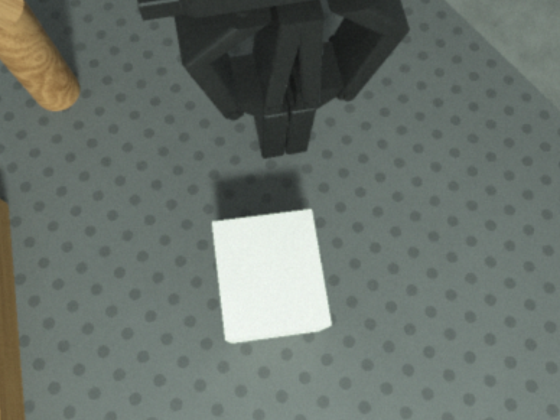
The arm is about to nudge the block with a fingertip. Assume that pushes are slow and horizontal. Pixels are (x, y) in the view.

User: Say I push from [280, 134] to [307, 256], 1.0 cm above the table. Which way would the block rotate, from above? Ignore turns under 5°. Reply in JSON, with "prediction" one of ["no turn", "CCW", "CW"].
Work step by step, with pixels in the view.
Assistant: In the view, it goes mostly down.
The center of mass is at [269, 280].
The push's line passes right of the center of mass.
Pushing down, right of the center of mass, turns it clockwise.
Answer: {"prediction": "CW"}
